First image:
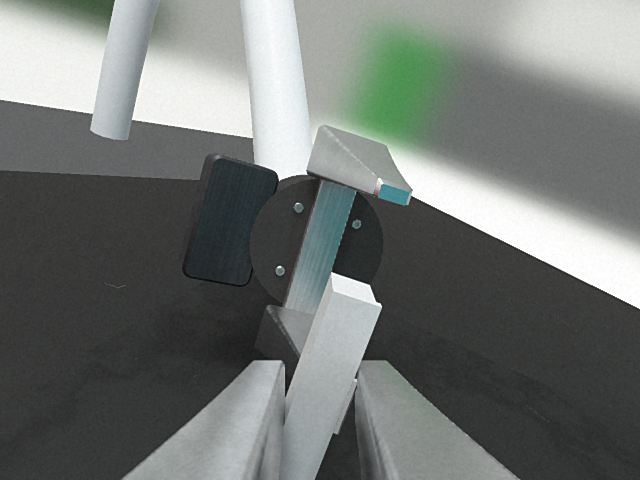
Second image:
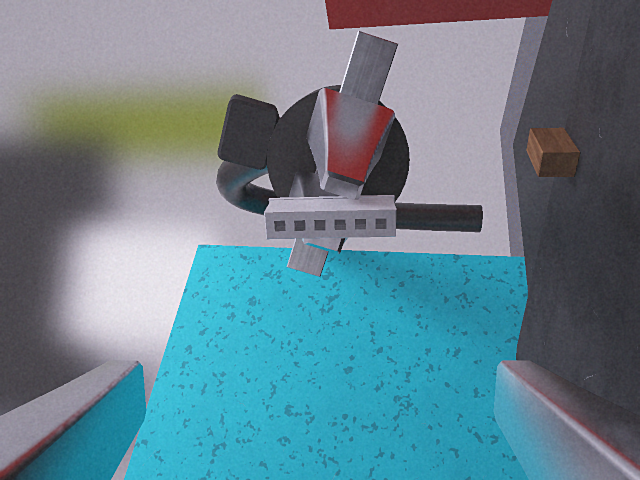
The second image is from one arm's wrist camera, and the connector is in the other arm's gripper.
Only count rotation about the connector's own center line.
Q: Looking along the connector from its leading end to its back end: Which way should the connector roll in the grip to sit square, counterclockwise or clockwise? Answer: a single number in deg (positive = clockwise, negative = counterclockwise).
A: 19
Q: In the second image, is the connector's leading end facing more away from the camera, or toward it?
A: toward
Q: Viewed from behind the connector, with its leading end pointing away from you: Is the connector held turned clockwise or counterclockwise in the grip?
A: clockwise
